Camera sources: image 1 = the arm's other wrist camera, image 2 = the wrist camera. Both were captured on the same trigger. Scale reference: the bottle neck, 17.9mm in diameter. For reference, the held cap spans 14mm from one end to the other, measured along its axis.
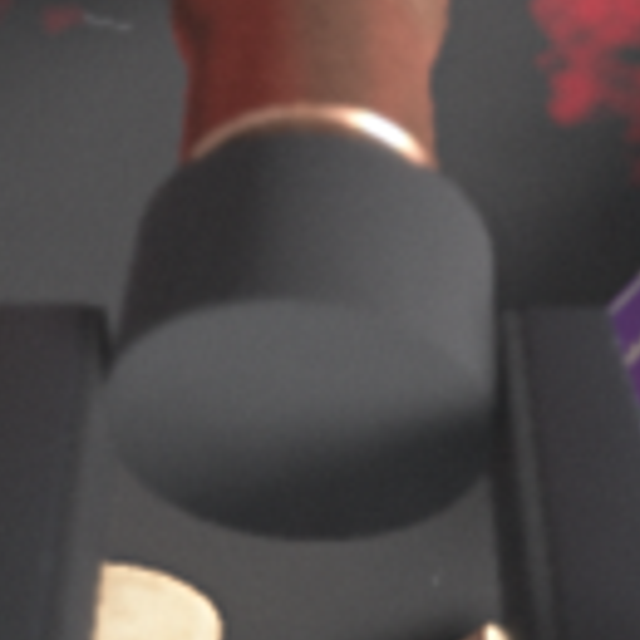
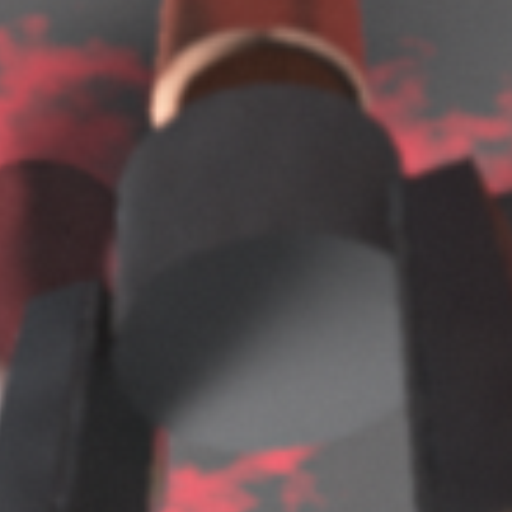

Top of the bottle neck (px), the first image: (306, 209)
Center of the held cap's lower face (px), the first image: (313, 261)
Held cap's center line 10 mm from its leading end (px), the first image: (301, 382)
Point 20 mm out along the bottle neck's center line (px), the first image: (305, 449)
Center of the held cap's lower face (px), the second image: (264, 190)
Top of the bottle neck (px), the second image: (261, 113)
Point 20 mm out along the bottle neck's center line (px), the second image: (260, 335)
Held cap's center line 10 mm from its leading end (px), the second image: (272, 301)
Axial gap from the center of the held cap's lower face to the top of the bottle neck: 6.3 mm
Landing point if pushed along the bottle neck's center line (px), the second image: (264, 127)
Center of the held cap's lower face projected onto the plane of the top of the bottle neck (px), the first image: (313, 193)
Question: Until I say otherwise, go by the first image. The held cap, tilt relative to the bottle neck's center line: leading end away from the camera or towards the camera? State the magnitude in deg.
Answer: Away, 0.4 deg
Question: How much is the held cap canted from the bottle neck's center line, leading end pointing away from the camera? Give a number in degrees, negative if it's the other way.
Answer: 0.4
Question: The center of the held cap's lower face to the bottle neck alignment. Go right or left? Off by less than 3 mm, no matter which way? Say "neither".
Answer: neither
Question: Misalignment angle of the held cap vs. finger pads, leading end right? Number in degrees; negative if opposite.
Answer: 3.8
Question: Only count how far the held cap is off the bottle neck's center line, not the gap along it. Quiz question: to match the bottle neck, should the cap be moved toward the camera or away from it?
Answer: Away from it
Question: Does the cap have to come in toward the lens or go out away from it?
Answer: out
